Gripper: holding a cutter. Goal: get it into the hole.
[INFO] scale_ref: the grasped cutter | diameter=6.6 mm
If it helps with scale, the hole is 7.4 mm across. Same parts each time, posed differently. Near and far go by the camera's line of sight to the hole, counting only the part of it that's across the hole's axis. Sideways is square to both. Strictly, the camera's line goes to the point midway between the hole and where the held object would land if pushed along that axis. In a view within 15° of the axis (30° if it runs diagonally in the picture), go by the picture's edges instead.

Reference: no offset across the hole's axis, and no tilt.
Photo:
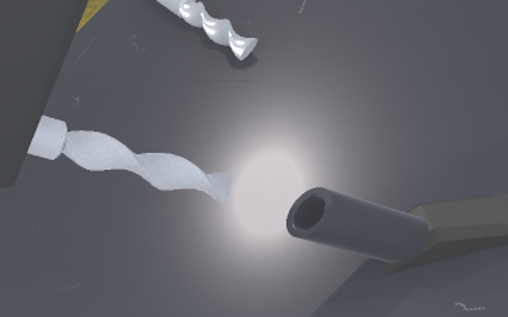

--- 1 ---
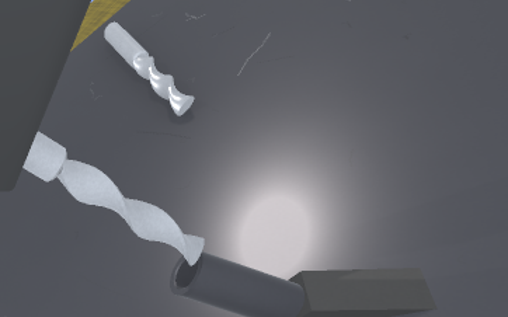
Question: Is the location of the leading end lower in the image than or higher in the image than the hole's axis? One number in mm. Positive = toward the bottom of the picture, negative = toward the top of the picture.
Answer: -4.7
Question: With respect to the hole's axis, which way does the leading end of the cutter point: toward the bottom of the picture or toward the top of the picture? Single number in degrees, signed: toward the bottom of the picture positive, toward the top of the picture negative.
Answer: 10
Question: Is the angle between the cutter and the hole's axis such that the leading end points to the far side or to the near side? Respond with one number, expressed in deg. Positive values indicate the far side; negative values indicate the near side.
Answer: 4
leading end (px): (196, 252)

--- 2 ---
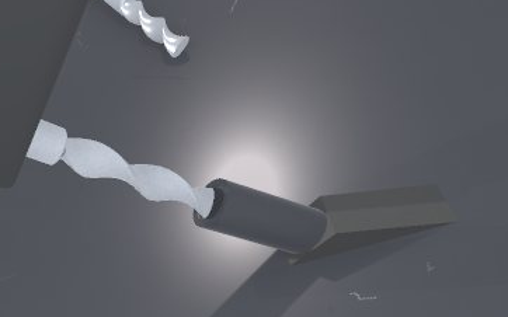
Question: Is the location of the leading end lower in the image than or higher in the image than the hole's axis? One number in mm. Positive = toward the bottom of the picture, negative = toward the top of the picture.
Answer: 0.1
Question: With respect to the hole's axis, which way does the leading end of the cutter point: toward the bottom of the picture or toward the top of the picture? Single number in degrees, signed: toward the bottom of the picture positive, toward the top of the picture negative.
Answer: 3
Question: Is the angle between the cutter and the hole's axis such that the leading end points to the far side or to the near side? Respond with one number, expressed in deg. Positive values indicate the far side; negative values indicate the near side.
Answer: 4
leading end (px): (207, 203)

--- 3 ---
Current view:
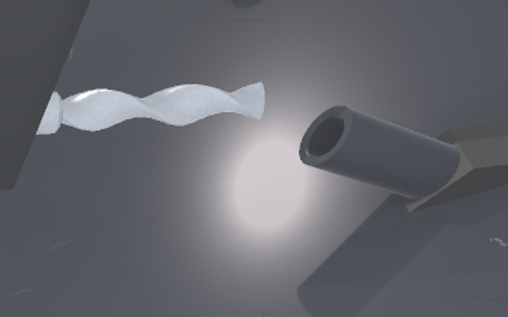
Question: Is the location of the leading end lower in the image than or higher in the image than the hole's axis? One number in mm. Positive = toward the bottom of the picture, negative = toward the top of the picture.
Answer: -1.8
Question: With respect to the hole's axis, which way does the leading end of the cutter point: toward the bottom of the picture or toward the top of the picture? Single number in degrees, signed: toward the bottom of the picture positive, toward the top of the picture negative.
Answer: -17
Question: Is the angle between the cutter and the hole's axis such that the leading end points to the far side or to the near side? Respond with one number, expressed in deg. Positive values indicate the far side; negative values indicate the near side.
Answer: -1
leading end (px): (259, 101)

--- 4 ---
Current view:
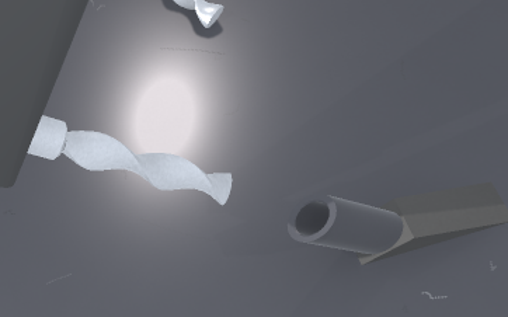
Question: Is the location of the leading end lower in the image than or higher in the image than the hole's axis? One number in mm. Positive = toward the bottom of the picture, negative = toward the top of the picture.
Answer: -1.9
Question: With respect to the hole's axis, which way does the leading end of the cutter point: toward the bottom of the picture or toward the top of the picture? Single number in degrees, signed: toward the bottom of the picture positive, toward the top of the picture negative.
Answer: 2
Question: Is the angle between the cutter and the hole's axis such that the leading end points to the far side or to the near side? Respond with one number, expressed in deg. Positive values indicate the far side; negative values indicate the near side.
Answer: -13
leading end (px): (225, 189)

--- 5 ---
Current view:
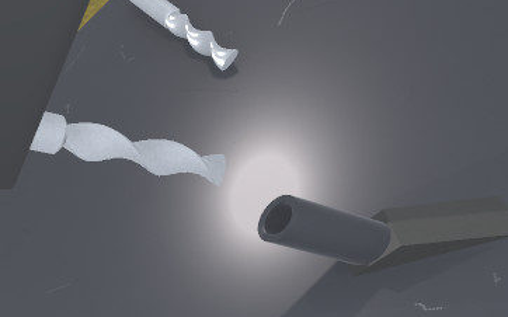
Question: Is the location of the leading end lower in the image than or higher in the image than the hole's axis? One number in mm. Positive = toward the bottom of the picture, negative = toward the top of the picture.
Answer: -6.0
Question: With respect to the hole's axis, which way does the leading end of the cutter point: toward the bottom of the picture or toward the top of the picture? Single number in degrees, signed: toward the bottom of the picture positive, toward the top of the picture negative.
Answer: -3
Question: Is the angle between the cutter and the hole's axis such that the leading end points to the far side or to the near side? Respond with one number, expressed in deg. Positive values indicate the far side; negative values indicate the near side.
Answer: 5
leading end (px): (219, 170)

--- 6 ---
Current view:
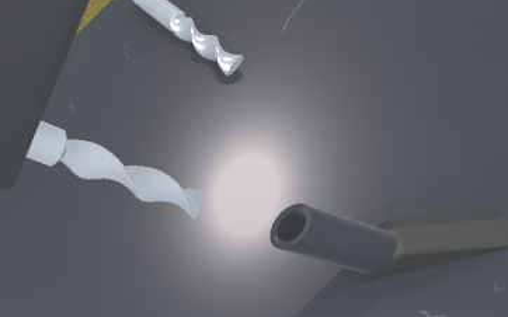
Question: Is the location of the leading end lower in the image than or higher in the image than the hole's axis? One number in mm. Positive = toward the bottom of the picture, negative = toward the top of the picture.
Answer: 1.1
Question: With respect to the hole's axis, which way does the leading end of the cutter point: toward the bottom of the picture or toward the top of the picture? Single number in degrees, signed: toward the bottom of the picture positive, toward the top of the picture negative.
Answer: 4
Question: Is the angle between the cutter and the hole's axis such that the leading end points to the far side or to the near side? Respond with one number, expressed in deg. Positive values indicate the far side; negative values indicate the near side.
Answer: 6
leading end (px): (196, 204)

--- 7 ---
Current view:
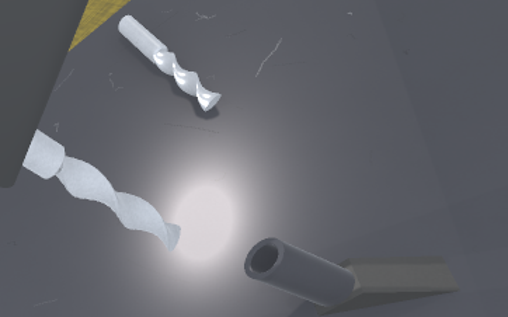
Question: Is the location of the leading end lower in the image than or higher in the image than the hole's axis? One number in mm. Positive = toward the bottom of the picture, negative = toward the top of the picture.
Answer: 3.3
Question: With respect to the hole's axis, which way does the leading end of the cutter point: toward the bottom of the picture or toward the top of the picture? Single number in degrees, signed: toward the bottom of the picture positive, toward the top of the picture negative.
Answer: 7
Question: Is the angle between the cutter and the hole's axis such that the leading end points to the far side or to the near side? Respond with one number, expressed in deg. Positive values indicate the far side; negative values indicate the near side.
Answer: 5
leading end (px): (174, 238)
